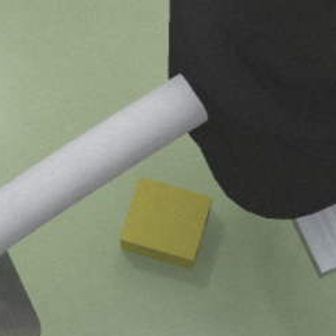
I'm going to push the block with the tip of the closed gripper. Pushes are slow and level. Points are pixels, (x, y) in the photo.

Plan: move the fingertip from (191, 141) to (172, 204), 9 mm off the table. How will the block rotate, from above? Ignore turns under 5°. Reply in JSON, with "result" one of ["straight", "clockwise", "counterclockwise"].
{"result": "straight"}
